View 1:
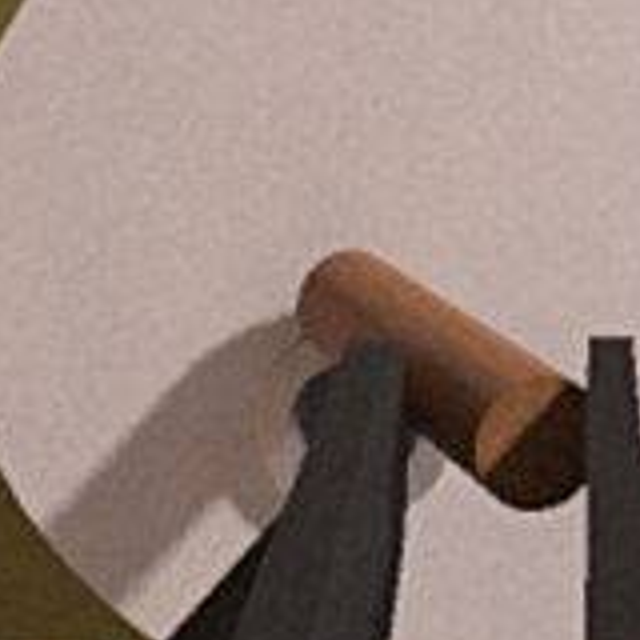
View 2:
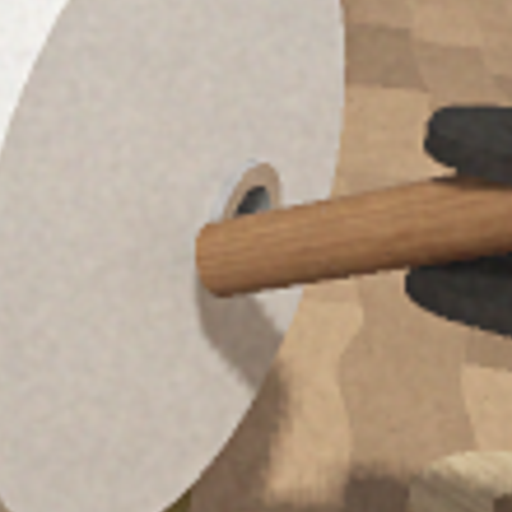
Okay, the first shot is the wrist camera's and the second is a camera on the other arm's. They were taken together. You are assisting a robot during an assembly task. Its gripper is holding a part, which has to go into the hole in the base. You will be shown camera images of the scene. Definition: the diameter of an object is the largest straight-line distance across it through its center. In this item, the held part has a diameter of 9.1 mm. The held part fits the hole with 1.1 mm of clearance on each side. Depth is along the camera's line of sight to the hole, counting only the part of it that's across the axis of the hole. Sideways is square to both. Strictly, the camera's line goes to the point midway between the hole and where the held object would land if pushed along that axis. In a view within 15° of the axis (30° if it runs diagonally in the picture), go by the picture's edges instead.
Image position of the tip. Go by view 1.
x=348, y=302
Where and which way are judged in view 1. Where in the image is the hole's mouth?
x=354, y=426
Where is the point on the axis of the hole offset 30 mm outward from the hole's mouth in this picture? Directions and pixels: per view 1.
x=299, y=564
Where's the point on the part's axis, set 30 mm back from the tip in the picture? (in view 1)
x=483, y=401
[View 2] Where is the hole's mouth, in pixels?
x=249, y=229
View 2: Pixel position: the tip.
x=217, y=259
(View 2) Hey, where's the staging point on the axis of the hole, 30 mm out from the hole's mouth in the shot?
x=476, y=299
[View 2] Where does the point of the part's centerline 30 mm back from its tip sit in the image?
x=447, y=218
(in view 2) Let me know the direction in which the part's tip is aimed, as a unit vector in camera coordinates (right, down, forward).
[-0.78, 0.21, 0.58]
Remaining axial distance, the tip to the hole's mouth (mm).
2.1 mm
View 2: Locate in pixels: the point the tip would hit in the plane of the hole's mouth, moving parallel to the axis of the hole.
x=202, y=255
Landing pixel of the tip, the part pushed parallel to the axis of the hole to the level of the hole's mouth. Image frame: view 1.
x=352, y=296
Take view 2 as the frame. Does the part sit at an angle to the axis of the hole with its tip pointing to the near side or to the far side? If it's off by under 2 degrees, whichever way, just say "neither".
Far side
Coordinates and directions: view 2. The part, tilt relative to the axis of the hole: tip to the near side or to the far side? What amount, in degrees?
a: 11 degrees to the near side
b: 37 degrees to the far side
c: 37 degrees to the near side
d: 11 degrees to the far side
d
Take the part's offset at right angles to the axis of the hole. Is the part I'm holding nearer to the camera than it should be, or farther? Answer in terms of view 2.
It's nearer than it should be.
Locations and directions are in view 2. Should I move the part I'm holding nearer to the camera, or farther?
I should move it farther.
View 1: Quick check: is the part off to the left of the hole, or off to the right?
It's off to the left.
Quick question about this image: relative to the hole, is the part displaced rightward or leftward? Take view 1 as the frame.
It's displaced leftward.
